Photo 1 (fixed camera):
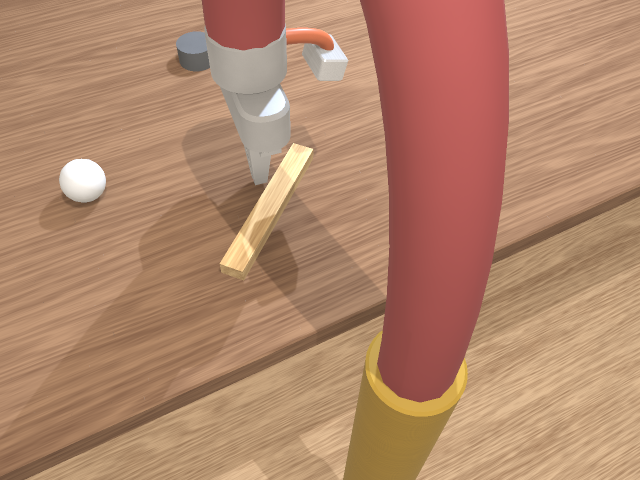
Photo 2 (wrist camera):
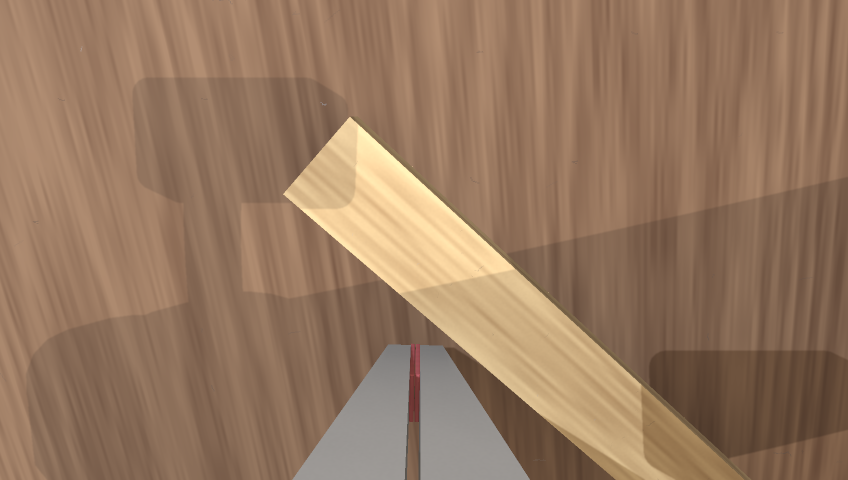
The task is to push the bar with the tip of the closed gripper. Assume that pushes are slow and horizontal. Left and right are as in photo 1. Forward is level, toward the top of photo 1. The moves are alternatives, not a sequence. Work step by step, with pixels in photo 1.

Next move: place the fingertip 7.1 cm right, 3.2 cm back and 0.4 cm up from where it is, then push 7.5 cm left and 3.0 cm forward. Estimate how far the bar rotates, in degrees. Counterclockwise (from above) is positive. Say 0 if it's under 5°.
Center of mass: (270, 206)
Path: (322, 199) to (255, 178)
Looking along the push, its line passes 3.0 cm right of the center of mass.
Pushing on the right turns it counterclockwise.
Answer: 31

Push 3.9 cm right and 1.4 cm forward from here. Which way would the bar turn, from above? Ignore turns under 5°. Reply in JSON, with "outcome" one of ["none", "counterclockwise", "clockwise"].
Center of mass: (270, 206)
Path: (259, 179) to (294, 171)
Looking along the push, its line passes 4.4 cm left of the center of mass.
Pushing on the left turns it clockwise.
Answer: {"outcome": "clockwise"}

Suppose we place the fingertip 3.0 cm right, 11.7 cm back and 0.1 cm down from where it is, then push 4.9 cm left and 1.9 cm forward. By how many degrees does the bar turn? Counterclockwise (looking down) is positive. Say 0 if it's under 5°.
Center of mass: (270, 206)
Path: (282, 266) to (235, 250)
Looking along the push, its line passes 6.5 cm left of the center of mass.
Pushing on the left turns it clockwise.
Answer: -18

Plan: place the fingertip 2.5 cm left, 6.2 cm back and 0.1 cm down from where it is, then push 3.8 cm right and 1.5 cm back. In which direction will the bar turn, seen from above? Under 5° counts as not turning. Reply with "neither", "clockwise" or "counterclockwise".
Center of mass: (270, 206)
Path: (232, 222) to (267, 234)
Looking along the push, its line passes 3.3 cm right of the center of mass.
Pushing on the right turns it counterclockwise.
Answer: counterclockwise

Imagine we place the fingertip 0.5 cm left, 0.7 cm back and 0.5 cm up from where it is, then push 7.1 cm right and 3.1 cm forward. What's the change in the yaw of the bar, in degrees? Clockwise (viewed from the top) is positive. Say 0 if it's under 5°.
Center of mass: (270, 206)
Path: (254, 181) to (318, 162)
Looking along the push, its line passes 4.0 cm left of the center of mass.
Pushing on the left turns it clockwise.
Answer: 21

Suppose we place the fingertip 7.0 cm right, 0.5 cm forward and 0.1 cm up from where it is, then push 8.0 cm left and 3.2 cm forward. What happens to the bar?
Center of mass: (270, 206)
Path: (320, 176) to (252, 155)
Looking along the push, its line passes 6.4 cm right of the center of mass.
Pushing on the right turns it counterclockwise.
Answer: It slides, and turns counterclockwise by about 35° (seen from above).
